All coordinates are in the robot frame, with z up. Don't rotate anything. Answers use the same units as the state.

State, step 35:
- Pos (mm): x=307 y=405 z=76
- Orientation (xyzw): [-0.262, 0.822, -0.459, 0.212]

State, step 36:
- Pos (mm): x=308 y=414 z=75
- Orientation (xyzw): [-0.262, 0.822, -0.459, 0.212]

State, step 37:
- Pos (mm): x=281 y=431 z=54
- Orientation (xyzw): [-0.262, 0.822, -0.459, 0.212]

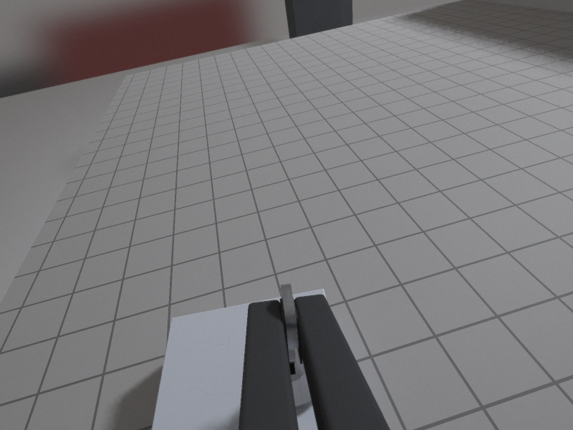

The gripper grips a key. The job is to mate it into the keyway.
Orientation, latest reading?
[-0.262, 0.822, -0.459, 0.212]

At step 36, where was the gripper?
x=308 y=414 z=75
